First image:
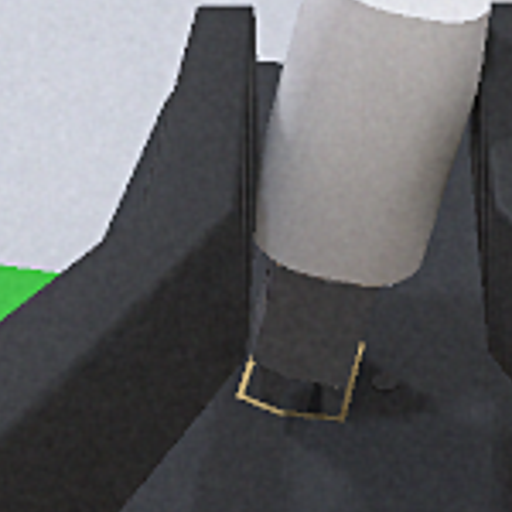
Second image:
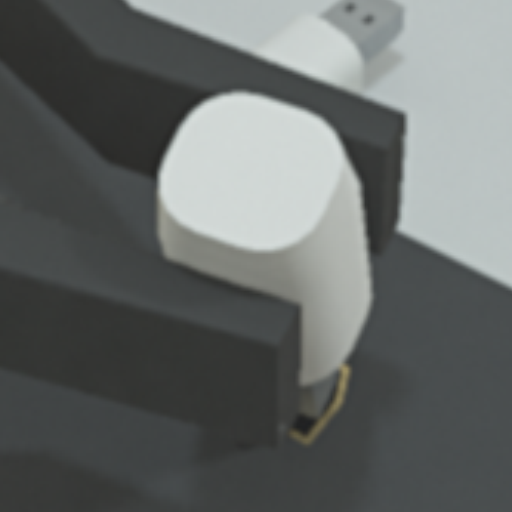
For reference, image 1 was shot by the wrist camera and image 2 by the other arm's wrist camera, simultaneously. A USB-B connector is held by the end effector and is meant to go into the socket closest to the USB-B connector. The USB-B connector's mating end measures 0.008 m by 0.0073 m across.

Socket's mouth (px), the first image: (299, 376)
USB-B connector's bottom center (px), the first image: (298, 347)
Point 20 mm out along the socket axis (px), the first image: (291, 170)
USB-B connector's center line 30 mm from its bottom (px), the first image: (393, 26)
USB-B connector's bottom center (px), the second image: (291, 365)
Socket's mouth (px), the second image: (290, 384)
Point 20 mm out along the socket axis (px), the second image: (292, 234)
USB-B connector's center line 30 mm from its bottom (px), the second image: (257, 201)
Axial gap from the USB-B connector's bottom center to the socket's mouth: 2.8 mm
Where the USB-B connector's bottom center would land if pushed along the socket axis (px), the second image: (291, 385)
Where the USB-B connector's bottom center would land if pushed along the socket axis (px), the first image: (300, 374)
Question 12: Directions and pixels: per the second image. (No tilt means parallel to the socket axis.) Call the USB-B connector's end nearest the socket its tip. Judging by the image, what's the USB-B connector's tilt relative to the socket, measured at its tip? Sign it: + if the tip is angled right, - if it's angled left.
5°
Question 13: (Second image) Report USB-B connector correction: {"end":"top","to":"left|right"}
{"end":"top","to":"right"}
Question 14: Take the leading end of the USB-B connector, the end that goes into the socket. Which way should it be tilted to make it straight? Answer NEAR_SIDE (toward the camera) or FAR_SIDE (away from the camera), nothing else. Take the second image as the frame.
NEAR_SIDE
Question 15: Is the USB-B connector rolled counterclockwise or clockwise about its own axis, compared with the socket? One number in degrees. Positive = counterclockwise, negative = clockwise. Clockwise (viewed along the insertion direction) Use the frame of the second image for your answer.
+10
